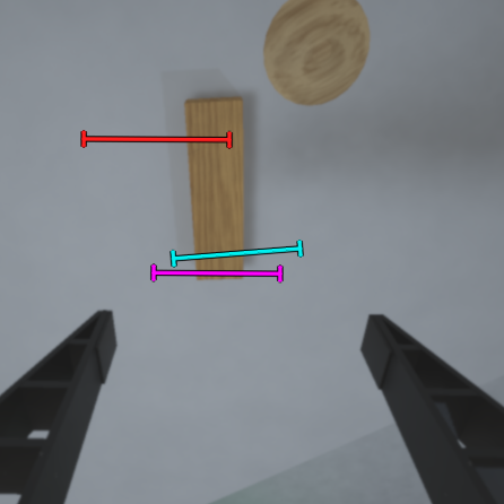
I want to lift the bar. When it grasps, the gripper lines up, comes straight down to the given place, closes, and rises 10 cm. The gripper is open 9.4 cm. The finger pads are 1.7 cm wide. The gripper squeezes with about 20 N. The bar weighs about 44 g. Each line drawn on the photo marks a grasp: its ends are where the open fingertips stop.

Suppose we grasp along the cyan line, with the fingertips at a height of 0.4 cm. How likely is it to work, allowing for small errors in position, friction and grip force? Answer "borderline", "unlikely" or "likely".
likely
